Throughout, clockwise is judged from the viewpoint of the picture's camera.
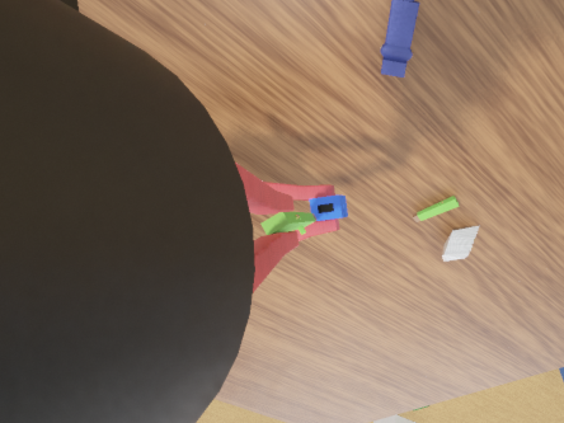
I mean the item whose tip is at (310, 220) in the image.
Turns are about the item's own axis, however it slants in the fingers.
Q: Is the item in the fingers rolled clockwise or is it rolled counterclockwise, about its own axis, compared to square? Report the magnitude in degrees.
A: Counterclockwise, 22°
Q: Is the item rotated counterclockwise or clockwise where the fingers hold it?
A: Counterclockwise
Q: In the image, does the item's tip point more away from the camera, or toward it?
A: Away
